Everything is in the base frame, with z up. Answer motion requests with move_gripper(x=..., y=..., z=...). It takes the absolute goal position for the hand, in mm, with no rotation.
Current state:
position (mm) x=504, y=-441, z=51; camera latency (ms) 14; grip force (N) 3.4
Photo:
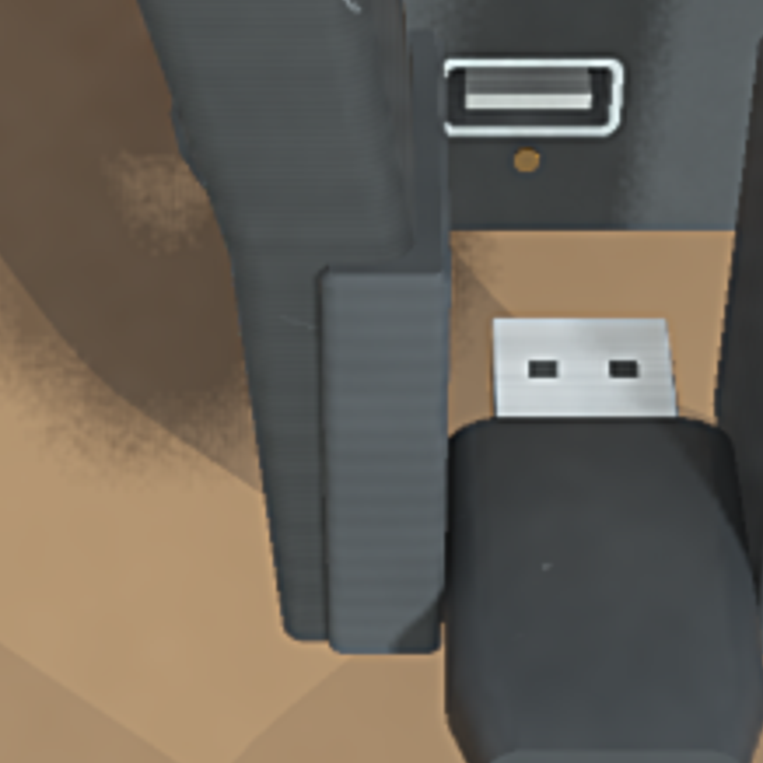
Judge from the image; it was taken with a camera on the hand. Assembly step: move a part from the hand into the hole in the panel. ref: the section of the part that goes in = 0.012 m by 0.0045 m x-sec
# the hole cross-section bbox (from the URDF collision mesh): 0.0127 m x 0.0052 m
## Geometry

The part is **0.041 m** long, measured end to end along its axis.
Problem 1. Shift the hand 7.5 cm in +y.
move_gripper(x=504, y=-366, z=51)
